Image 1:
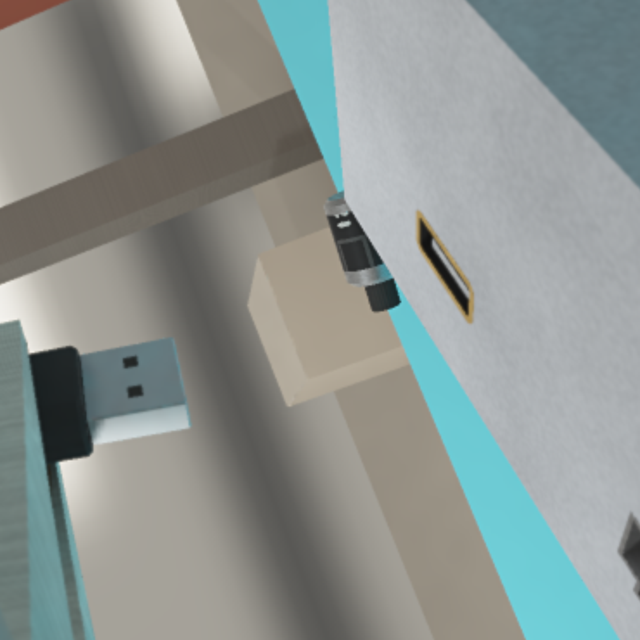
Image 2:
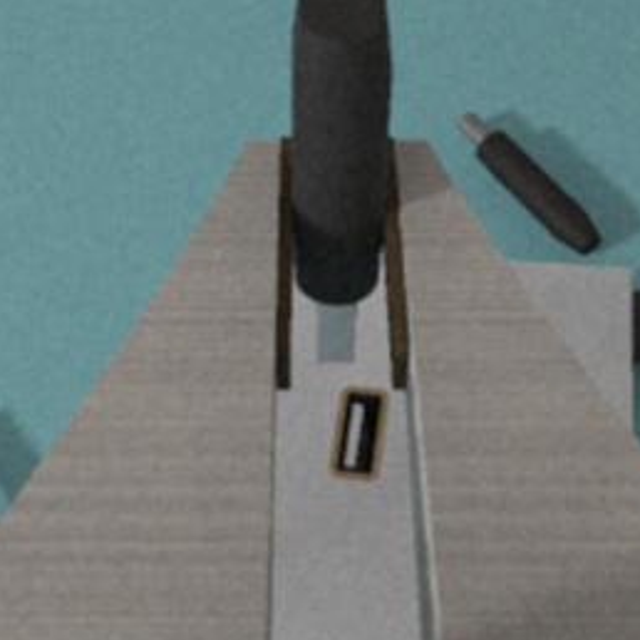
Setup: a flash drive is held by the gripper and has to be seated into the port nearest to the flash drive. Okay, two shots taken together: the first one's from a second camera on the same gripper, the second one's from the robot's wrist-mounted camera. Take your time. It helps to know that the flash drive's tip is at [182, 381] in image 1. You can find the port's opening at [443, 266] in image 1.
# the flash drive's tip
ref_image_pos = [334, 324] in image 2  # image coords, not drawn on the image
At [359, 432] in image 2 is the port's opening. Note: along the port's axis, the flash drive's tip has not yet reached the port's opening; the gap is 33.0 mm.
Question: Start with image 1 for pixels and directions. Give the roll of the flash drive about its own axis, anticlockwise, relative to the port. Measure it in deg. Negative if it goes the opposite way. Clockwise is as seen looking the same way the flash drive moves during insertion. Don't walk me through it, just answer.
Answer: 10

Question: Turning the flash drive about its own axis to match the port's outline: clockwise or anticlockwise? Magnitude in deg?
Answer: Clockwise, 10°

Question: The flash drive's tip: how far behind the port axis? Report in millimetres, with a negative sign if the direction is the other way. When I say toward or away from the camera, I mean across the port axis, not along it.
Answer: -1.6

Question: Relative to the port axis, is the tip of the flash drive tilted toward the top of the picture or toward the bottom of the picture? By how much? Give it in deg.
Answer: Down, 10°

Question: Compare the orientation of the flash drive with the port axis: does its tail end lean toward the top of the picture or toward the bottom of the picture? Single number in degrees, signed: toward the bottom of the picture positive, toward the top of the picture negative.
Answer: -10
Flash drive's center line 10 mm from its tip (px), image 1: [100, 396]
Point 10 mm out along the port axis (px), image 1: [359, 296]
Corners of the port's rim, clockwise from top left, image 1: [419, 215], [470, 289], [468, 318], [419, 245]
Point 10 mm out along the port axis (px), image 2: [353, 398]
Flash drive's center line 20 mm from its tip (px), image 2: [337, 206]
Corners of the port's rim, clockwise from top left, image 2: [347, 391], [383, 394], [372, 475], [335, 471]
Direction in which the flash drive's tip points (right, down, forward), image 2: [0.00, 0.72, 0.69]
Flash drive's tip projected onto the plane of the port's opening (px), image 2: [356, 449]
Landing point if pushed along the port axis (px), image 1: [454, 282]
